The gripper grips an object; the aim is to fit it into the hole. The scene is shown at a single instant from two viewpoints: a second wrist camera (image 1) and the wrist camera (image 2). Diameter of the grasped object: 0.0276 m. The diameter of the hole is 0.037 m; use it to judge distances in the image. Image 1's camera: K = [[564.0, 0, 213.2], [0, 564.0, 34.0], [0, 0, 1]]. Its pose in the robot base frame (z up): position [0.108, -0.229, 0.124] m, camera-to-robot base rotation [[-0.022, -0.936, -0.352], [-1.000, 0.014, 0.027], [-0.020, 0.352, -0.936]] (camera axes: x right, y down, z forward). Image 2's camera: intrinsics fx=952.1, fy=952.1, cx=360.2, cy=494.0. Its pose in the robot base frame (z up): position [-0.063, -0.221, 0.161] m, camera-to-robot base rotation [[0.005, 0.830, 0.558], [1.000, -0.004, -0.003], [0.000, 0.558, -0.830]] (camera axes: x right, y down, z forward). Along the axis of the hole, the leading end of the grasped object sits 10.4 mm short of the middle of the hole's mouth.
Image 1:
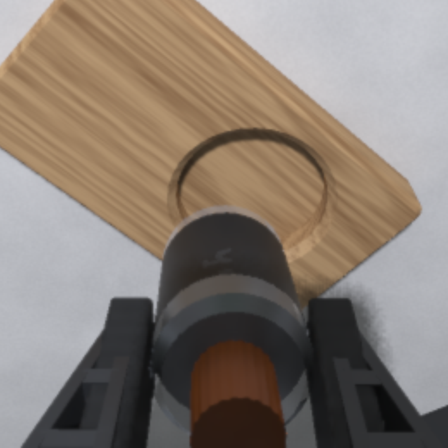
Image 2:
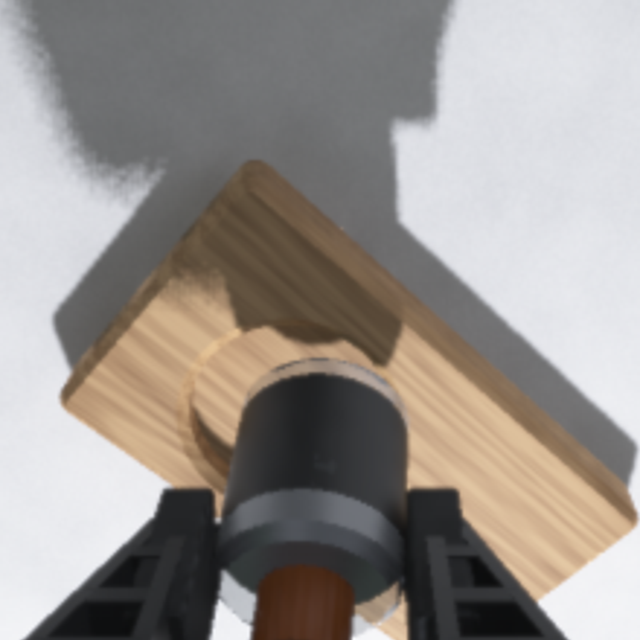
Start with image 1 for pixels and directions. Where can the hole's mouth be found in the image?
(252, 202)

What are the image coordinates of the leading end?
(223, 259)

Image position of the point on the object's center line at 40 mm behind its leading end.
(234, 391)

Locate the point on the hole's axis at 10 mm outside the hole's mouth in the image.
(253, 230)

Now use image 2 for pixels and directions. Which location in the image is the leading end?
(326, 415)

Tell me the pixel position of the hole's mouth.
(290, 424)

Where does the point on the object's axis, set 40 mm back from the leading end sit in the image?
(304, 611)

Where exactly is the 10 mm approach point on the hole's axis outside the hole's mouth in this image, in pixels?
(286, 453)

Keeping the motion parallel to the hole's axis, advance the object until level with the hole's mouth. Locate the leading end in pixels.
(327, 386)

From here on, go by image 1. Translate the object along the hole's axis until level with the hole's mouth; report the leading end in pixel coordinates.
(223, 228)

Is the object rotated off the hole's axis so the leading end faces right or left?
left

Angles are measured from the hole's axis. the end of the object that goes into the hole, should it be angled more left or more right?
right

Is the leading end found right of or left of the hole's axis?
left

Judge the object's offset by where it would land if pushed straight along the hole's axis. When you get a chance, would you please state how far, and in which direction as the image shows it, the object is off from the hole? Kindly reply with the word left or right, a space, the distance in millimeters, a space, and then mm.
left 7 mm

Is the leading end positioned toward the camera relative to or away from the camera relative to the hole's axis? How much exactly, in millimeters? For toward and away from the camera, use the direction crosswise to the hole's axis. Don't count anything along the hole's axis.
away, 8 mm

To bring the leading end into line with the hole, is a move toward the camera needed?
yes

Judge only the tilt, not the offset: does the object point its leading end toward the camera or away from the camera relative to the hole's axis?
away

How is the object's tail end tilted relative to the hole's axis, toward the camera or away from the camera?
toward

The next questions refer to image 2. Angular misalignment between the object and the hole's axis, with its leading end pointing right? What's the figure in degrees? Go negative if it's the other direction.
1
